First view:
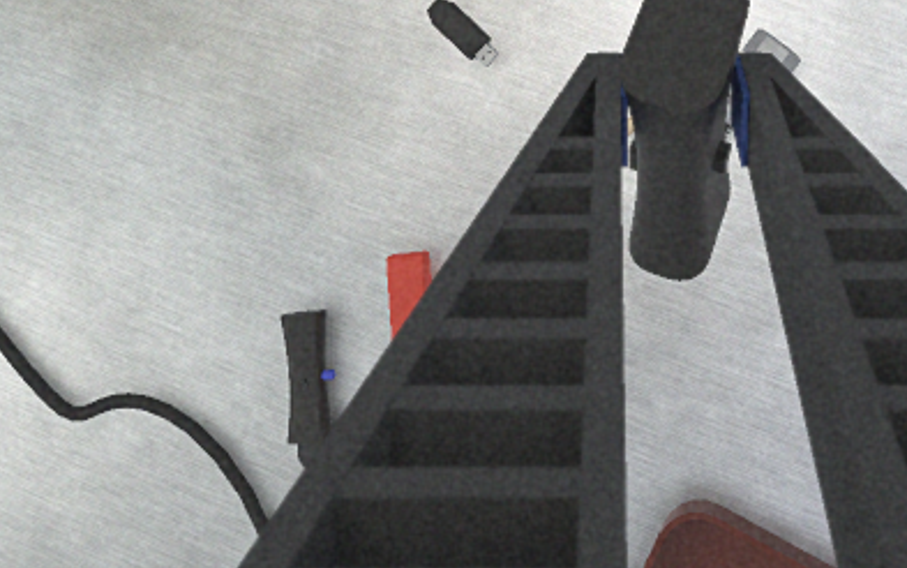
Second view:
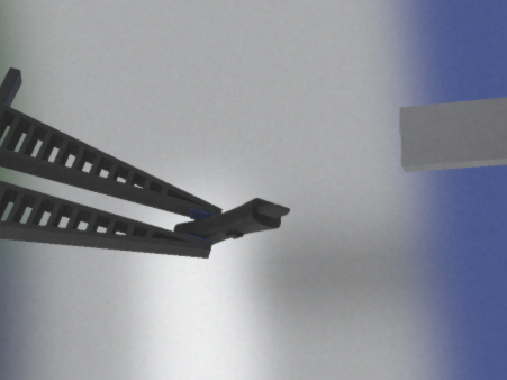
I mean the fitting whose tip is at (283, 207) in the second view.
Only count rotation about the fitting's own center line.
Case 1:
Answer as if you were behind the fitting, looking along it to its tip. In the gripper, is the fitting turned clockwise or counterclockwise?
Clockwise
